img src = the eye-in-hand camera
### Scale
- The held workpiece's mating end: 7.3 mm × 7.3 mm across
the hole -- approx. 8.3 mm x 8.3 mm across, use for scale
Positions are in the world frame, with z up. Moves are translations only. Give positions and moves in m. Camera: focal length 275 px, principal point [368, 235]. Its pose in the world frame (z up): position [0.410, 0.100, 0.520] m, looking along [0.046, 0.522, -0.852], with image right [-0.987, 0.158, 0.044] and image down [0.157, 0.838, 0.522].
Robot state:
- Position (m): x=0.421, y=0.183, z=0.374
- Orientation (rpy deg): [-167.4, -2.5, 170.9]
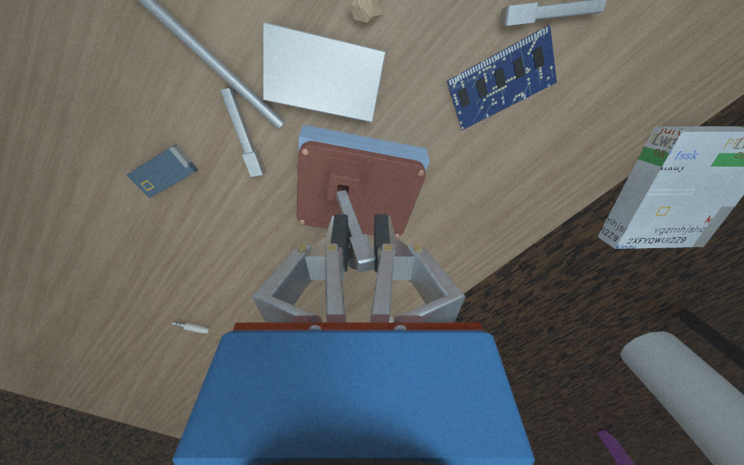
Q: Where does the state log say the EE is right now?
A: x=0.421, y=0.183, z=0.374
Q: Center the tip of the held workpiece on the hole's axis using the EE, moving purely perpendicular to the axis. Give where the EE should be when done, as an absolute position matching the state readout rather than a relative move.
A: x=0.420, y=0.183, z=0.374
